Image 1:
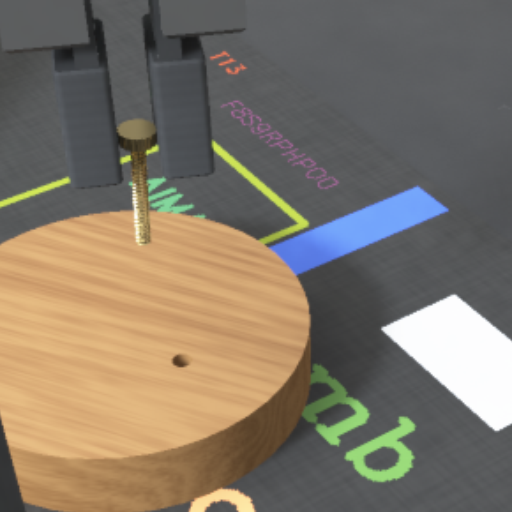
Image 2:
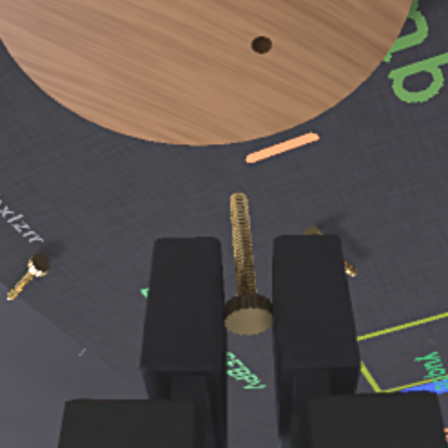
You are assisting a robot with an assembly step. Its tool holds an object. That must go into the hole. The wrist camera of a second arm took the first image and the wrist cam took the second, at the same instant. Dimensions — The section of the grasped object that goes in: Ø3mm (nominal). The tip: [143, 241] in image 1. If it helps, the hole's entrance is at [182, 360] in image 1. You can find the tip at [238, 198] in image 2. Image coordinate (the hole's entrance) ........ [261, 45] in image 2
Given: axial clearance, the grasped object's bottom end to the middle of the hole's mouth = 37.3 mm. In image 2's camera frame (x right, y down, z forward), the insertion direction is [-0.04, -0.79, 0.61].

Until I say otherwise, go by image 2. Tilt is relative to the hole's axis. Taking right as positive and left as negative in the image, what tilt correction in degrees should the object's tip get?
3°

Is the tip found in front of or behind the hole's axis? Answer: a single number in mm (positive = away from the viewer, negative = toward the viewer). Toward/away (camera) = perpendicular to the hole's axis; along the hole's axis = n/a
+6.5

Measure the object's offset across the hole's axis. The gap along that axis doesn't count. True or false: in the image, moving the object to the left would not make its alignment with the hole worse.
False

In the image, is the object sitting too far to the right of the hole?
No
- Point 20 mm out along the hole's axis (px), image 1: [174, 287]
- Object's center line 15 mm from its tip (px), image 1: [139, 175]
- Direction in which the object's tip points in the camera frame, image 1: [-0.05, 0.73, 0.68]
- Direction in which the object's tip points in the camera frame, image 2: [-0.09, -0.79, 0.61]
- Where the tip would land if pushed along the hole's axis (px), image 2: [236, 71]
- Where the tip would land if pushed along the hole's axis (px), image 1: [160, 383]
